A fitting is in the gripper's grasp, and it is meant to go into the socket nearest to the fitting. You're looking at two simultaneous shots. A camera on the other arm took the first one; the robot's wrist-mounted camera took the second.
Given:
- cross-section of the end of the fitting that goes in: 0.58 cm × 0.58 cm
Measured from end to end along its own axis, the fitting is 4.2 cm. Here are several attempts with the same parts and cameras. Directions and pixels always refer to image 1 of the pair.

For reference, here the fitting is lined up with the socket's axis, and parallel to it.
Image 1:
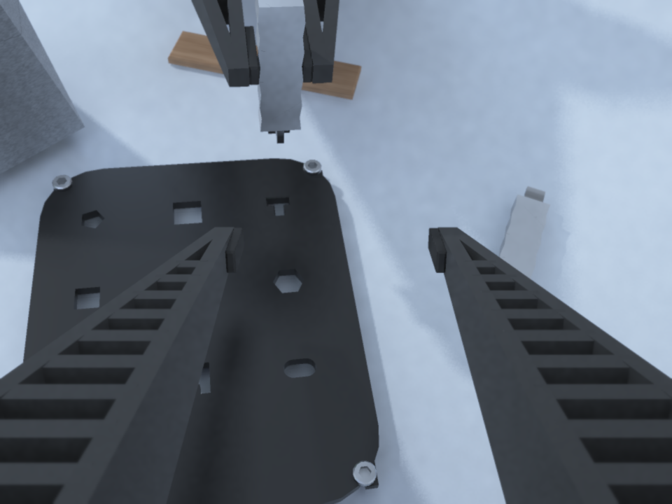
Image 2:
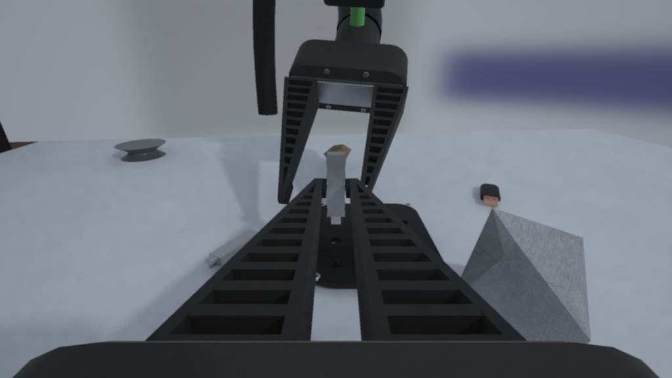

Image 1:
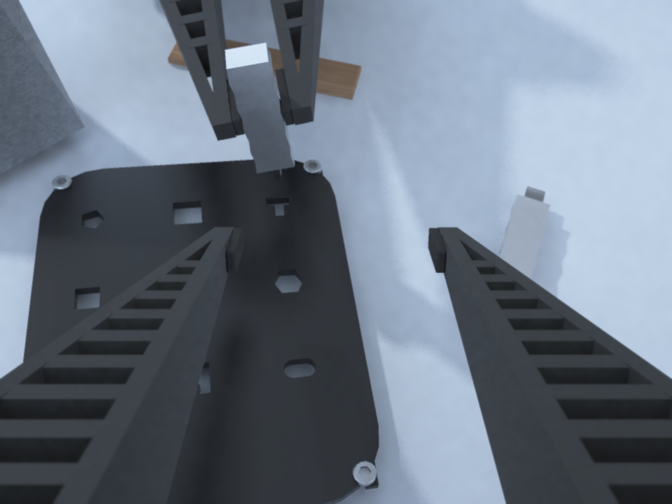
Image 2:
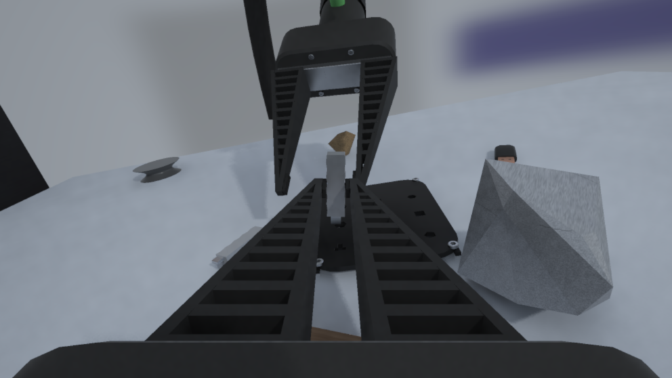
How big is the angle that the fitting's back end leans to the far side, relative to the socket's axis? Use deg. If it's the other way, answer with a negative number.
-2
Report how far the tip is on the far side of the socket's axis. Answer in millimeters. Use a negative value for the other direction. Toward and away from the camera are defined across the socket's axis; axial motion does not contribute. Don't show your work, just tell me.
-1.4
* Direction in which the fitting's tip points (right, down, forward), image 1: [0.10, 0.54, 0.83]
